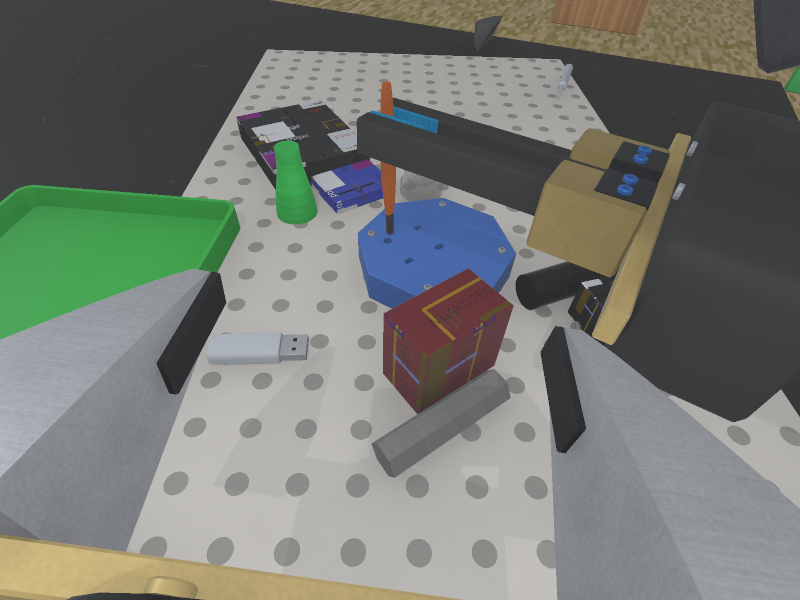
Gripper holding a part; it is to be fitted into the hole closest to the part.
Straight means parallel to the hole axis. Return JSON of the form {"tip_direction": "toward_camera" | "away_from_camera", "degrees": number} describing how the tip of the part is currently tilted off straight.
{"tip_direction": "away_from_camera", "degrees": 3.1}
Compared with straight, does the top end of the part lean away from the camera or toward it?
toward
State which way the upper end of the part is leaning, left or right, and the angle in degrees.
Left, 1.9 degrees
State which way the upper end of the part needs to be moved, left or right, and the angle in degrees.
Right, 1.9 degrees
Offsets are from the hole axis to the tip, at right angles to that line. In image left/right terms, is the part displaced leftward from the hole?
No
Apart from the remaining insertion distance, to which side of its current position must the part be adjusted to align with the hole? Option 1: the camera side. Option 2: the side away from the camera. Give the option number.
1
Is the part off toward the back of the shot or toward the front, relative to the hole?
Toward the back
